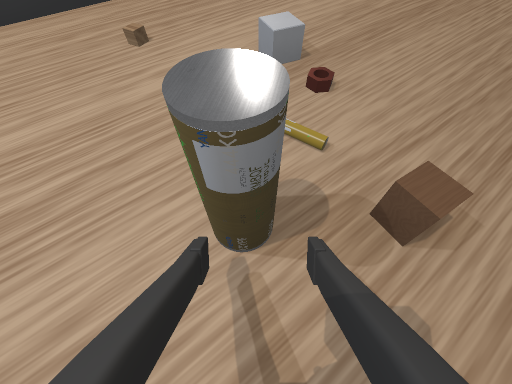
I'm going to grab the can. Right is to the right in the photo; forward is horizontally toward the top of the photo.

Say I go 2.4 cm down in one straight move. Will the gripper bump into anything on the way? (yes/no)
no
